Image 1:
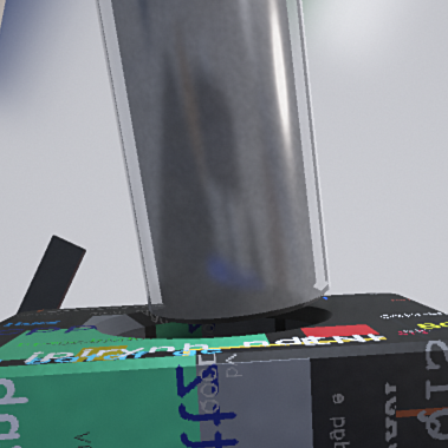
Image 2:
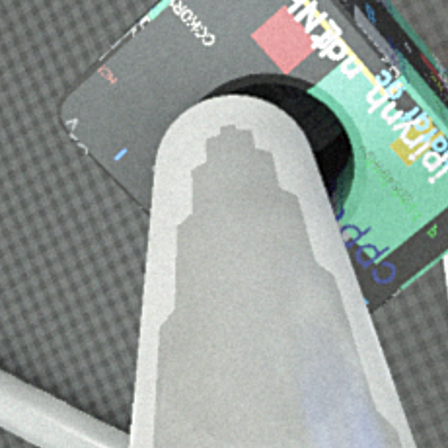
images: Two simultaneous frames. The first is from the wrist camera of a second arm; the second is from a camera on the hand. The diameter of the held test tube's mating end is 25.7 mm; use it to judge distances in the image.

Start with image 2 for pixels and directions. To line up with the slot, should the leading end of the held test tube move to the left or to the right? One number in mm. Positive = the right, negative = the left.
5.5
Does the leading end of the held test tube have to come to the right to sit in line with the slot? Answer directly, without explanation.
yes
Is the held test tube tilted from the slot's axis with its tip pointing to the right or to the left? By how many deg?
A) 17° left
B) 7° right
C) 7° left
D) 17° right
C
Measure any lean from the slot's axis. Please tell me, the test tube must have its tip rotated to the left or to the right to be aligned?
To the right.
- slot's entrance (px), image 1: (215, 318)
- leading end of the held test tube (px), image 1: (241, 301)
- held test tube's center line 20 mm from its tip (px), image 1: (221, 157)
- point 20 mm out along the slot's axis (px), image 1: (206, 167)
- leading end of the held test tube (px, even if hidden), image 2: (235, 171)
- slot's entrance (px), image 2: (271, 169)
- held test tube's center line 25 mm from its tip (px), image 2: (241, 222)
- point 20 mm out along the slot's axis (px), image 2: (263, 206)
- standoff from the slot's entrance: 1.5 mm
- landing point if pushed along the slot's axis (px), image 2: (236, 169)
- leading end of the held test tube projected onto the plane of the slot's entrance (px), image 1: (241, 312)
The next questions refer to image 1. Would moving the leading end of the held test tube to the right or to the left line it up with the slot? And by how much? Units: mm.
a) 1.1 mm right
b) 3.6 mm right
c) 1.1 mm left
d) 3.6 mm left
d
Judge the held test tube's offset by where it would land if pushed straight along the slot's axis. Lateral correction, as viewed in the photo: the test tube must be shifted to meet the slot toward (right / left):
Left
